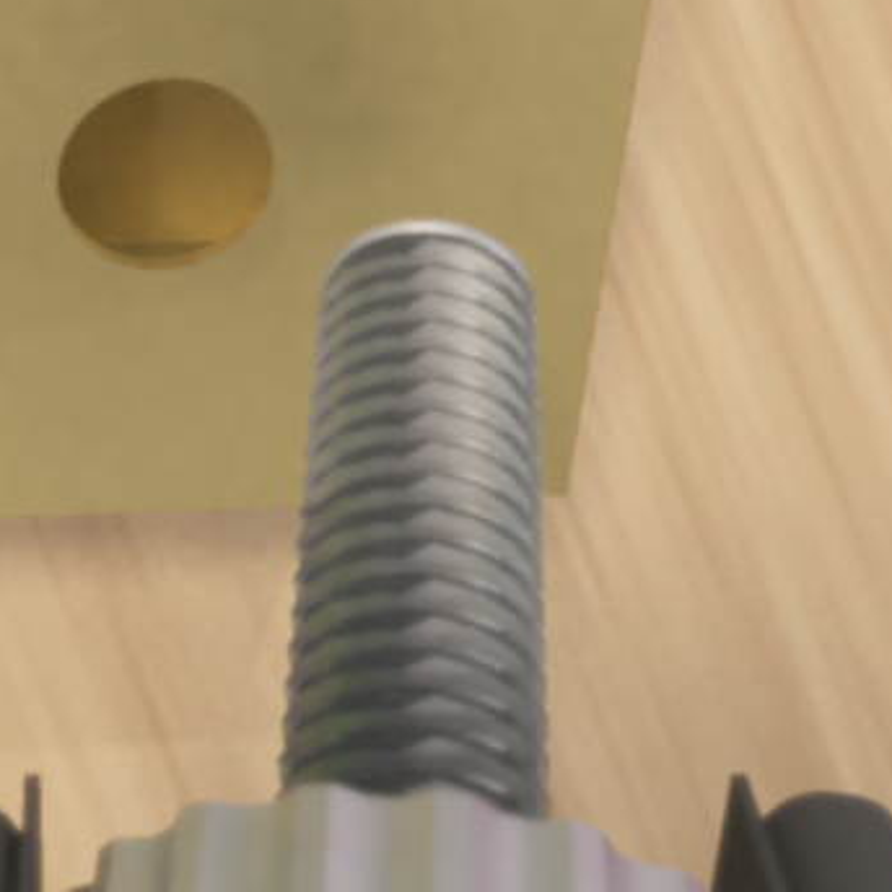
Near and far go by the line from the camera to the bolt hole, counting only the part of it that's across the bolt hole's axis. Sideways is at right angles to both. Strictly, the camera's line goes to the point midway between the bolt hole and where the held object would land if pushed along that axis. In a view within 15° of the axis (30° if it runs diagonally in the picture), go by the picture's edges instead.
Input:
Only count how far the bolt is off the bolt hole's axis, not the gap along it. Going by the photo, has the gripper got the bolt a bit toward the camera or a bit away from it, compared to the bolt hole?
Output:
A bit away from the camera, 8.9 mm.
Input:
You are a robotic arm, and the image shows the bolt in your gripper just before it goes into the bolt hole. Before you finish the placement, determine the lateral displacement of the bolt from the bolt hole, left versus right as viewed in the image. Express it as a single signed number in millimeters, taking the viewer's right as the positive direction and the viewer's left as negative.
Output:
+15.4 mm
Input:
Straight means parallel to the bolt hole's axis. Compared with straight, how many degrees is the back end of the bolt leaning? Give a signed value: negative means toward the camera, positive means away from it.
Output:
+8.5°
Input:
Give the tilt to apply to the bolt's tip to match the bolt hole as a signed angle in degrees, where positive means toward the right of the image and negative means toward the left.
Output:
-18.9°
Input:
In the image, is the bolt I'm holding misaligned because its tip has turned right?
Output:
Yes
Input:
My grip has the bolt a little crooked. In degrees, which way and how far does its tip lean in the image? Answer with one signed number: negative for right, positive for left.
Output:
-18.9°
